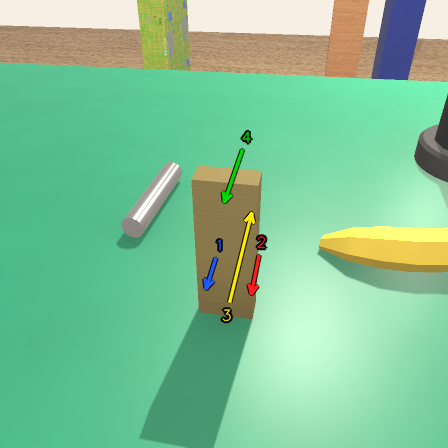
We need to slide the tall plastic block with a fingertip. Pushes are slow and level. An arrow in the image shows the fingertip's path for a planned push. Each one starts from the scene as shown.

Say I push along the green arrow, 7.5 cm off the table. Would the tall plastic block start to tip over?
Yes.

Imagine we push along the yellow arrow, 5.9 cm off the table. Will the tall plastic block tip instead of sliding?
Yes.
